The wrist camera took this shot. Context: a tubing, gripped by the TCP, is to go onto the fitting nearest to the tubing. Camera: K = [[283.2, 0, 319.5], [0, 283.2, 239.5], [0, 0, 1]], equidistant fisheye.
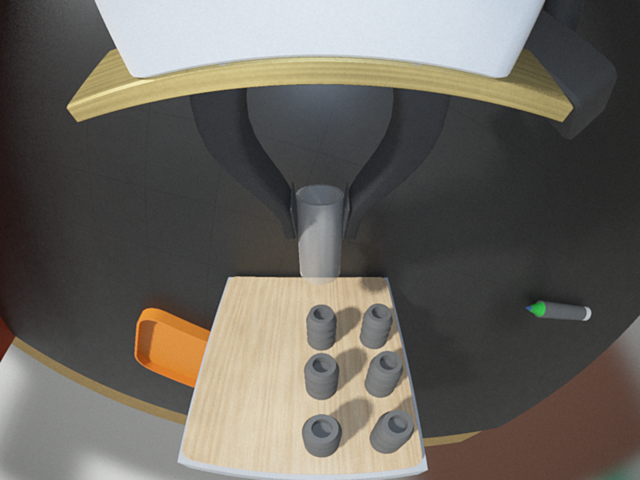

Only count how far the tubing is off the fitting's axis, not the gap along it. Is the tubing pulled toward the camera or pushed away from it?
pushed
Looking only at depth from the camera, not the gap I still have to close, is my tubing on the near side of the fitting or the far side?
It's on the far side.
